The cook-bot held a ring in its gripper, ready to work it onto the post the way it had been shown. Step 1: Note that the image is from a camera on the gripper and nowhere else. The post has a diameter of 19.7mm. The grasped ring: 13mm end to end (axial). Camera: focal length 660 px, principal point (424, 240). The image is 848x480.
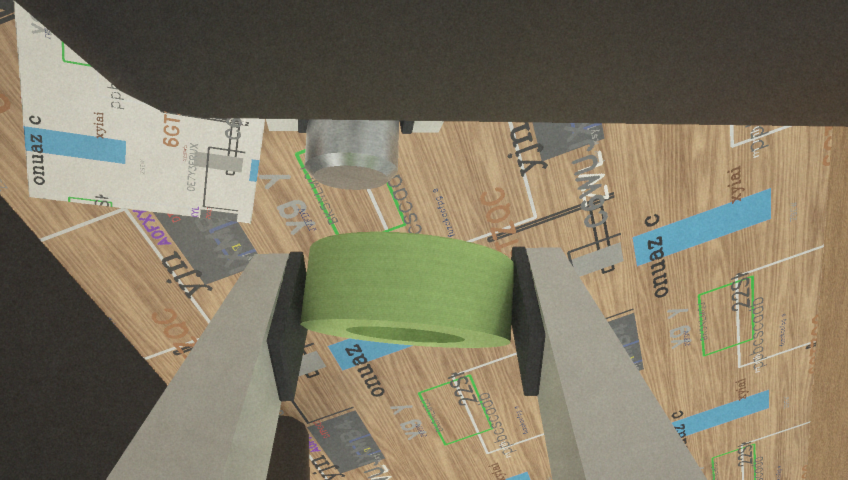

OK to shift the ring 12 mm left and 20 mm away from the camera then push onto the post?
Not yet. Swing the ring's back end 4° right, pivoting on its leading end. Then make that move, and guide it straight on.
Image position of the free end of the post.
(351, 178)
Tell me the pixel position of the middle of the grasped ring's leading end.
(412, 258)
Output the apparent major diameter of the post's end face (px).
74 px
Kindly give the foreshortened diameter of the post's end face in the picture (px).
24 px
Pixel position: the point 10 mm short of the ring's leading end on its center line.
(407, 315)
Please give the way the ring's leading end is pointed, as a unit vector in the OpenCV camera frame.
[0.08, -0.97, 0.25]
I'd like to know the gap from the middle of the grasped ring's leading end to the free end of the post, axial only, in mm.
21 mm
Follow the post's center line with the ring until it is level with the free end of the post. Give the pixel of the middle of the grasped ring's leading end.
(414, 145)
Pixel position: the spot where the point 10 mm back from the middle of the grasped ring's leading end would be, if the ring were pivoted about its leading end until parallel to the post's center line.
(410, 315)
